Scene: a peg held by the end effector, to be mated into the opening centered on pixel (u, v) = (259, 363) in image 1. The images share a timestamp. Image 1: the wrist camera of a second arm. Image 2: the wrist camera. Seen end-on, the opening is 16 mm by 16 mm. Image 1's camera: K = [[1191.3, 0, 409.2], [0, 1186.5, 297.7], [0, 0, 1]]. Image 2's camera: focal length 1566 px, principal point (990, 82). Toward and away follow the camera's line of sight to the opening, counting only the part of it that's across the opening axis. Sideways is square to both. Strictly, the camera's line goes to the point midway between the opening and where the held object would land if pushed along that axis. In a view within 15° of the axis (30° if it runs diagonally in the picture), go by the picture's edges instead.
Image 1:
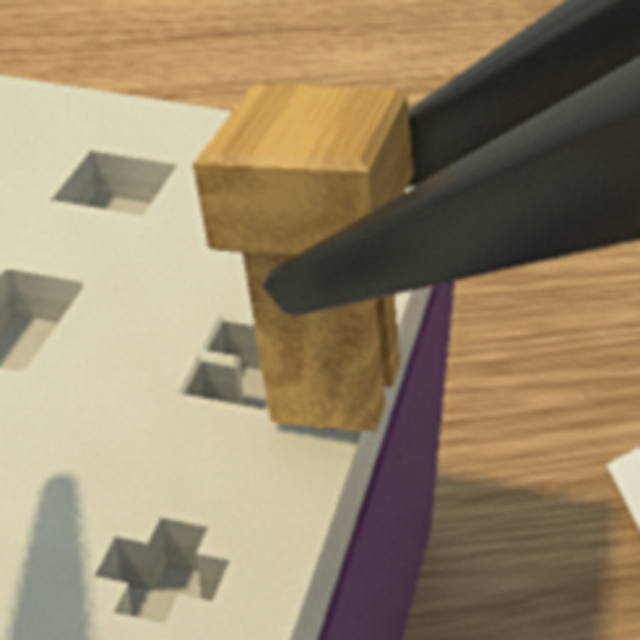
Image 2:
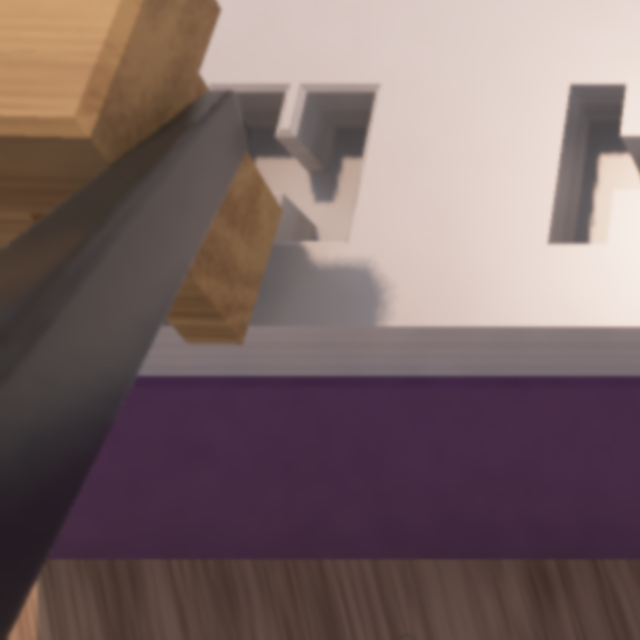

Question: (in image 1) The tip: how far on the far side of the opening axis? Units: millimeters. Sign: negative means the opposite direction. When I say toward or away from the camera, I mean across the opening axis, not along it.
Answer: -8
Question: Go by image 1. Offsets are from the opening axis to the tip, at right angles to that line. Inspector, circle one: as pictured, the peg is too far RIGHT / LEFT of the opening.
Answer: Right
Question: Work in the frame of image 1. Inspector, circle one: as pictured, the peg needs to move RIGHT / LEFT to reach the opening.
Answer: Left
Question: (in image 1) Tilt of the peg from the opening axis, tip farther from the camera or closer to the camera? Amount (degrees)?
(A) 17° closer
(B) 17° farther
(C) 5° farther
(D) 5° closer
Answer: D
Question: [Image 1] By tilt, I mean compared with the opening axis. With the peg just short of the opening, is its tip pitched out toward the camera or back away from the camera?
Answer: Out toward the camera
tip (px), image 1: (337, 396)
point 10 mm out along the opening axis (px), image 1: (257, 307)
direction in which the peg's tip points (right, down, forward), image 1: [0.06, 0.83, 0.56]
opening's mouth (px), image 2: (276, 162)
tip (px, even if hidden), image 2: (188, 277)
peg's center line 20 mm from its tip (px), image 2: (102, 162)
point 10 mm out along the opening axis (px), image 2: (233, 116)
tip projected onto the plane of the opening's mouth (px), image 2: (195, 282)
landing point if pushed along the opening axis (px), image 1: (337, 404)
